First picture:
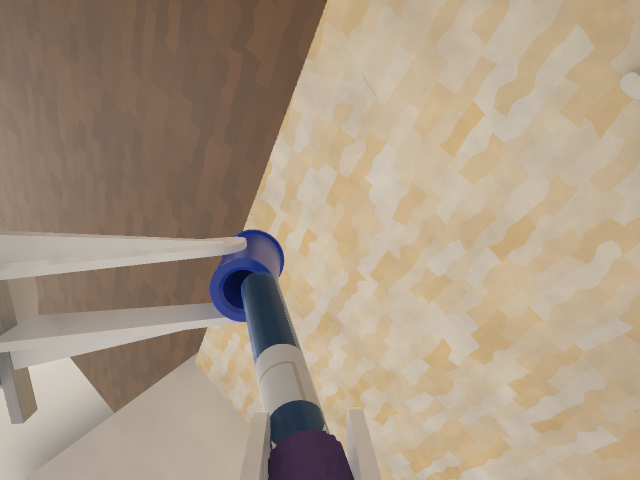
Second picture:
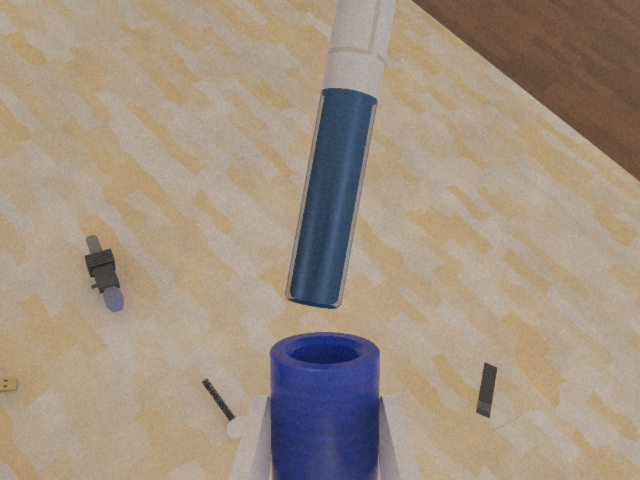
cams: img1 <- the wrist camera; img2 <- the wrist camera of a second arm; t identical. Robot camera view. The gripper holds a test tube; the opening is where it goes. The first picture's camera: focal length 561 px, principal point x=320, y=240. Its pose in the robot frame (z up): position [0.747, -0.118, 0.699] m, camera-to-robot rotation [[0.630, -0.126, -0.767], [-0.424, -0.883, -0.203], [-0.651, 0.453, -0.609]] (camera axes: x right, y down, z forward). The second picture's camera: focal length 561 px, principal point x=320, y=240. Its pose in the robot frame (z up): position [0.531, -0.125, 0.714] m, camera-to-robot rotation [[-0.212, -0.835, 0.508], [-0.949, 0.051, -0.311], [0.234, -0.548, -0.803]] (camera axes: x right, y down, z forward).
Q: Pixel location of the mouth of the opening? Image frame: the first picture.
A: x=243, y=290

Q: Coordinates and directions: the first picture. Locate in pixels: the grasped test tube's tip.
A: x=259, y=287

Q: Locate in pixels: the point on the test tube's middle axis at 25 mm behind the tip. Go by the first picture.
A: x=269, y=323

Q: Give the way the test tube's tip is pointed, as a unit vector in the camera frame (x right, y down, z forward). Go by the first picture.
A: [-0.21, -0.36, 0.91]

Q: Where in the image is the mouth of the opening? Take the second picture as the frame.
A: x=324, y=348

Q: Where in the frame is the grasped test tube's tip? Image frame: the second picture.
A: x=312, y=303

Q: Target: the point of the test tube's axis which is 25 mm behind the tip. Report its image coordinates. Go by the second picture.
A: x=331, y=196

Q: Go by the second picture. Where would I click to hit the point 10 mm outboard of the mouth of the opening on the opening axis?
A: x=324, y=304

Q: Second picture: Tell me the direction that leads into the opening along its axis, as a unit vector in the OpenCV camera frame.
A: [0.00, 0.99, 0.16]

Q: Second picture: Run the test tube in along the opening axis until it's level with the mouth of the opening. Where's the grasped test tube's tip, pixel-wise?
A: x=312, y=338

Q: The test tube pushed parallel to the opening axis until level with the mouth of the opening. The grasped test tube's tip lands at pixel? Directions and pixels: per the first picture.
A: x=261, y=280

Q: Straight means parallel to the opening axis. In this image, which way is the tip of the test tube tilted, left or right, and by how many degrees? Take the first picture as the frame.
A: Left, 12 degrees

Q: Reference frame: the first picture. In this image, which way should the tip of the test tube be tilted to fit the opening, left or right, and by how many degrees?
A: Right, 12 degrees

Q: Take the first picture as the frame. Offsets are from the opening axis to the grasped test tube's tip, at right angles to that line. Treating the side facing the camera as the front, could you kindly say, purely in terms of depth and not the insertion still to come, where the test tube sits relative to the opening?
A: In front of it

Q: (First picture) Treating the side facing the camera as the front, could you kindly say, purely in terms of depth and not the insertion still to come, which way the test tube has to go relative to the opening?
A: Toward the back

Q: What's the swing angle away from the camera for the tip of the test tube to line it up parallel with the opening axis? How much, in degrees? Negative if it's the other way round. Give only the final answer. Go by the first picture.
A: 6

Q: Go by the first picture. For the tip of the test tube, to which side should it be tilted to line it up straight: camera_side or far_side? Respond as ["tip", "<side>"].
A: ["tip", "far_side"]

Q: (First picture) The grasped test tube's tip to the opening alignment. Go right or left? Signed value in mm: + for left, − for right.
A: 5.3

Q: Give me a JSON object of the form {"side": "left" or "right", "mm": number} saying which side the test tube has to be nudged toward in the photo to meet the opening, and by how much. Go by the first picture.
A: {"side": "left", "mm": 5.3}
